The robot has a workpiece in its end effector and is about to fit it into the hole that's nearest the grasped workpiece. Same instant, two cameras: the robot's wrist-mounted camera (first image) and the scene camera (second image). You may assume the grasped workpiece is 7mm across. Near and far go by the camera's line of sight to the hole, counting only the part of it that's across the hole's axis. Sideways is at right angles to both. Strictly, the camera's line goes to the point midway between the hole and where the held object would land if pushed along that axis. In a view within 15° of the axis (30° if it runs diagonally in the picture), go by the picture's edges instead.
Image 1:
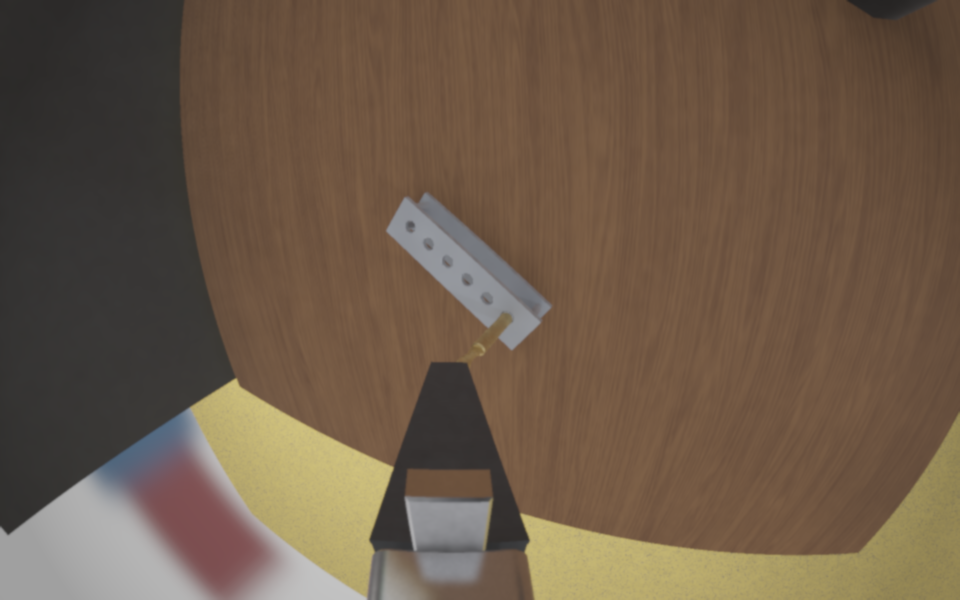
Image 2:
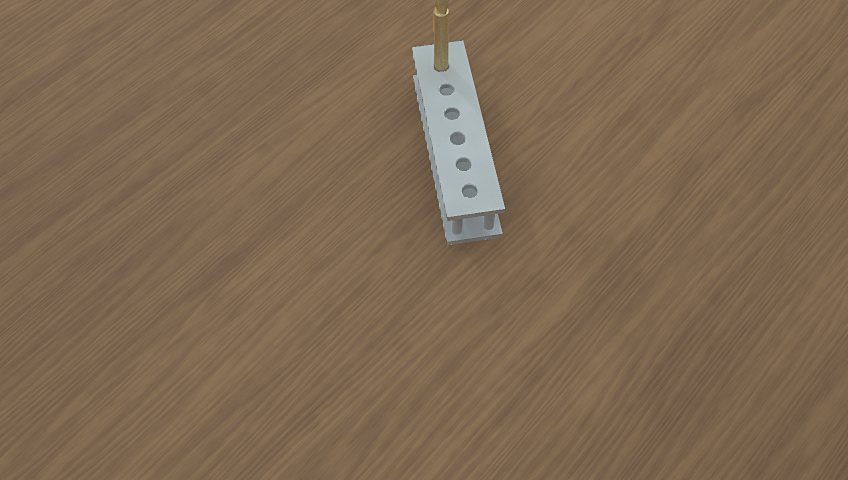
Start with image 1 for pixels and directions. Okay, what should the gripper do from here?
It's lined up and straight, so guide it straight in.
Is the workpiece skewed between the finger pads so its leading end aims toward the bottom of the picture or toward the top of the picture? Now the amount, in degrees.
0°
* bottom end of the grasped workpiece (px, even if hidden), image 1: (506, 317)
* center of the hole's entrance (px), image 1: (506, 317)
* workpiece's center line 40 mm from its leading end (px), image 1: (475, 352)
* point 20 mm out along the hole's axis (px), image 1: (492, 333)
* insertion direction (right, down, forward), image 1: [0.43, -0.36, 0.83]
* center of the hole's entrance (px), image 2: (441, 66)
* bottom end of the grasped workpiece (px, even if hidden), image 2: (441, 65)
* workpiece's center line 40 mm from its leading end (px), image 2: (441, 5)
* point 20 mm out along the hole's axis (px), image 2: (441, 37)
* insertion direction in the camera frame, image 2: [0.02, 0.53, 0.85]
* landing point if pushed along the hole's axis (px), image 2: (441, 65)
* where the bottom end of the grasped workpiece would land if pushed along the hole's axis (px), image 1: (507, 317)
